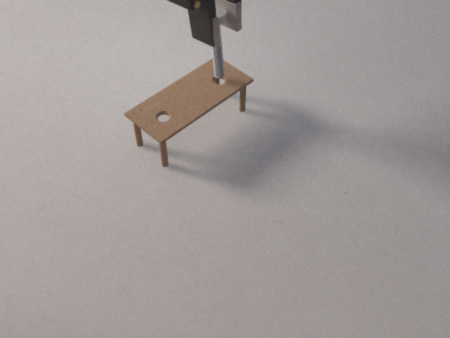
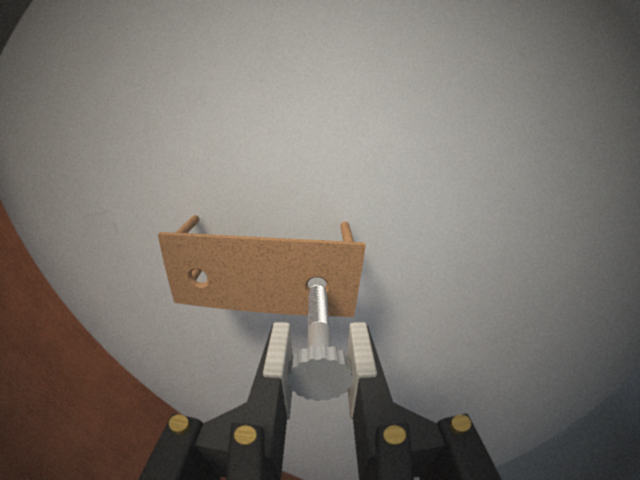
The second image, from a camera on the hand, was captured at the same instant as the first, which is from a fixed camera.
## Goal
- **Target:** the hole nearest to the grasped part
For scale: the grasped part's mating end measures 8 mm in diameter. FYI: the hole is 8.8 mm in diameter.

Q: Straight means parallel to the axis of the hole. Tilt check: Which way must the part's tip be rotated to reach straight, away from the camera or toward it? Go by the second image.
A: The tip must be rotated 7° toward the camera.
